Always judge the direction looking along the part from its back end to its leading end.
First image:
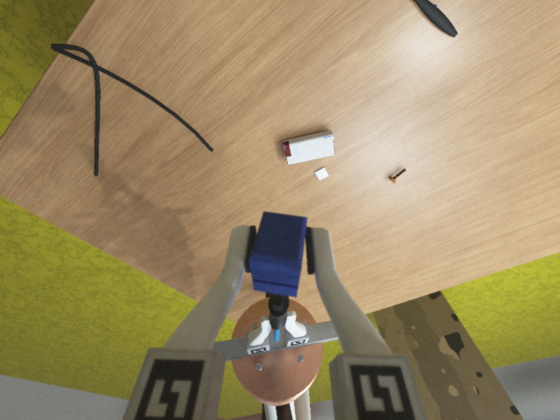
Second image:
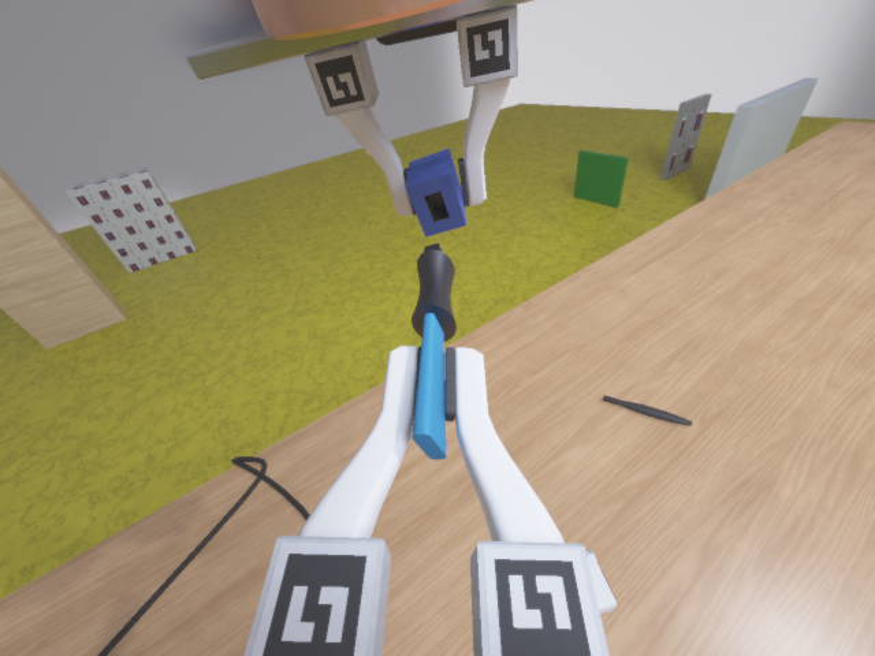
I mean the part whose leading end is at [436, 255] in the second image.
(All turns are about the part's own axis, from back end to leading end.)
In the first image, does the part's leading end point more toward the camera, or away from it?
Toward
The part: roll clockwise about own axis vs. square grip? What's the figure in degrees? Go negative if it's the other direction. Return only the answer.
-19.8
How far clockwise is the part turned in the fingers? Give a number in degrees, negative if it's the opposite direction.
-19.8
